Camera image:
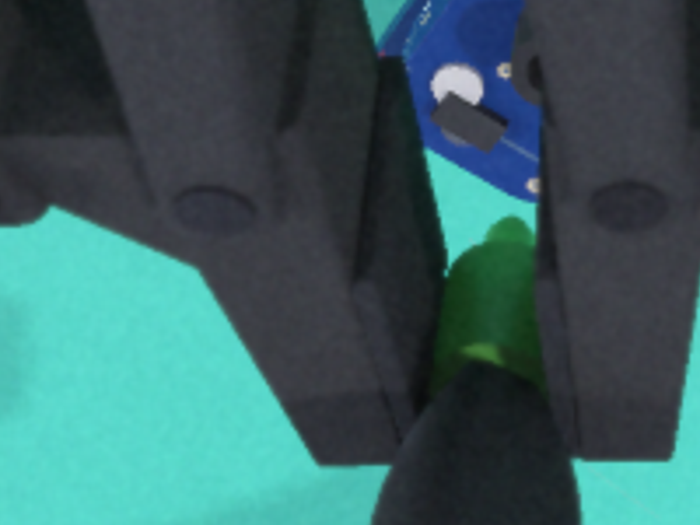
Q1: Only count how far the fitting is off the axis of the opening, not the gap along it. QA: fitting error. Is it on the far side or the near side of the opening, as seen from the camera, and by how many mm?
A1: Far side, 1.4 mm
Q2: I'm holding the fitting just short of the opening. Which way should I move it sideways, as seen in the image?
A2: Right.
